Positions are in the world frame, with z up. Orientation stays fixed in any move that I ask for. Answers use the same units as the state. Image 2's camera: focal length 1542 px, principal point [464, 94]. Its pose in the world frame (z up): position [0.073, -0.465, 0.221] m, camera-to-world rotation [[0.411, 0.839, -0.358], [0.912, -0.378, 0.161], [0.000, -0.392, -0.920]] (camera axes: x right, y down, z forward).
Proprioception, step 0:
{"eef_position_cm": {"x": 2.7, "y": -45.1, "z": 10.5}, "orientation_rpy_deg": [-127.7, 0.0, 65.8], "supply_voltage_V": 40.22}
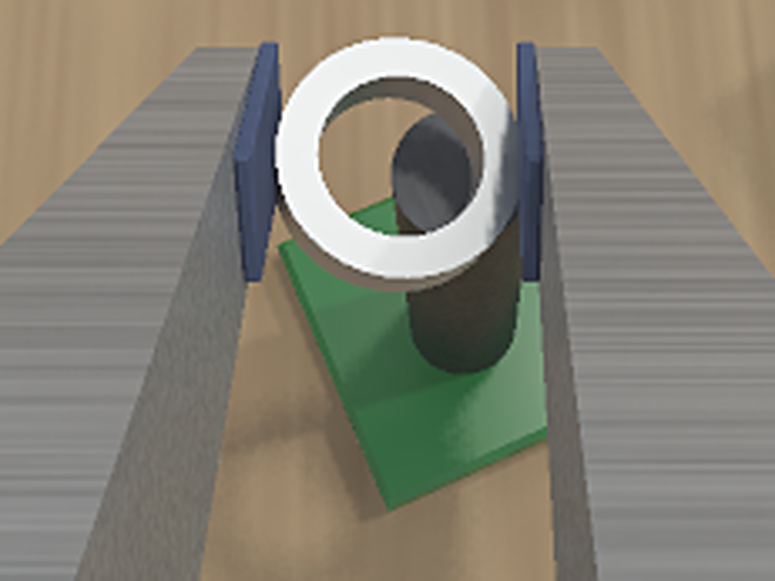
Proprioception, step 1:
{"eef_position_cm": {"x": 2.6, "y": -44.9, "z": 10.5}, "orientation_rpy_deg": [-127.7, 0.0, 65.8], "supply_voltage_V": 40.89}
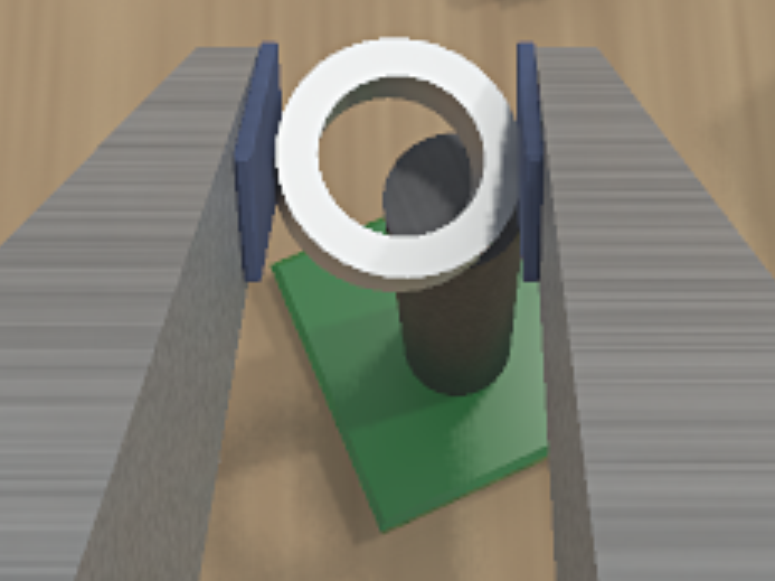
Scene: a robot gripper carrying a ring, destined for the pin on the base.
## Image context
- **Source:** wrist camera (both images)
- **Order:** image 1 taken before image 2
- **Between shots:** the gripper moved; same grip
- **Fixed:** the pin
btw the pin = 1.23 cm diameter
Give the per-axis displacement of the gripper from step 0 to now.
{"x": -0.1, "y": 0.2, "z": 0.0}
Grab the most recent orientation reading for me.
[-127.7, 0.0, 65.8]
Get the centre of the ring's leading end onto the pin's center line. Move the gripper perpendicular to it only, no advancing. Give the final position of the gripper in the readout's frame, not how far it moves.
{"x": 2.8, "y": -44.4, "z": 10.5}
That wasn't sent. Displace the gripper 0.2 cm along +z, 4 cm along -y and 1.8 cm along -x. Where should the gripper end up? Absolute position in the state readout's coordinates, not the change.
{"x": 0.8, "y": -48.9, "z": 10.7}
